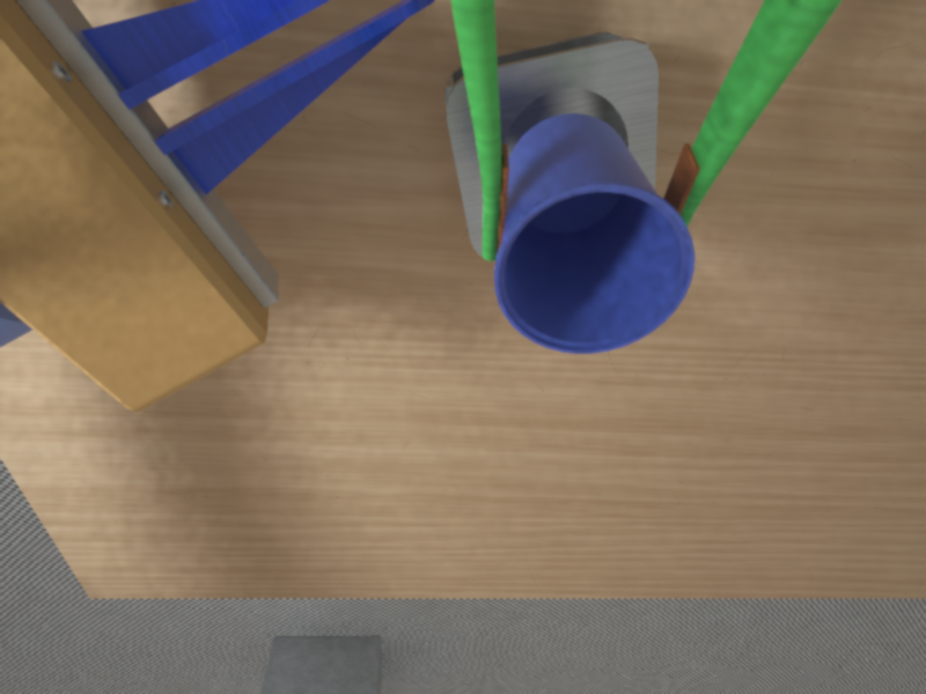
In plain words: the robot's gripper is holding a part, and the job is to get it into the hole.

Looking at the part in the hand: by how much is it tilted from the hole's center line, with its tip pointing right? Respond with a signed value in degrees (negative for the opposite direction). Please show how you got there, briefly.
Tip at (566, 178)
50 mm back along its center line: (584, 248)
If it were straight, that would be at (605, 238)
The difference has a component of 18.9 px left
At about 3.7 px/mm, that's 18.9 / 3.7 = 5.1 mm
Its tail end leans asin(5.1 / 50) = 6° that way, so its tip points right
Final answer: 6
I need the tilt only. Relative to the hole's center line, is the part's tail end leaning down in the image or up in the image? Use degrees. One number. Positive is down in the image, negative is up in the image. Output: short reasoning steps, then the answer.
Tip at (566, 178)
50 mm back along its center line: (584, 248)
If it were straight, that would be at (605, 238)
The difference has a component of 10.5 px down in the image
At about 3.5 px/mm, that's 10.5 / 3.5 = 3.0 mm
Its tail end leans asin(3.0 / 50) = 3° that way, so its tip points up in the image
Final answer: 3
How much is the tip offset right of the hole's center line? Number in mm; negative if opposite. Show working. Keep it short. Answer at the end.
Tip at (566, 178), hole at (564, 158)
Gap along the axis ≈ 27.9 mm
Pushed straight in, it lands at (551, 155)
Its miss has a component of 13.4 px left
Scale that way ≈ 2.55 px/mm
Offset = 13.4 / 2.55 = 5.3 mm
Final answer: -5.3
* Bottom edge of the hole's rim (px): (557, 218)
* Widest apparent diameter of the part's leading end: 129 px
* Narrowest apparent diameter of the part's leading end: 115 px
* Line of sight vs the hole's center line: 20 degrees
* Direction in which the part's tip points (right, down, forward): [0.06, -0.63, 0.77]
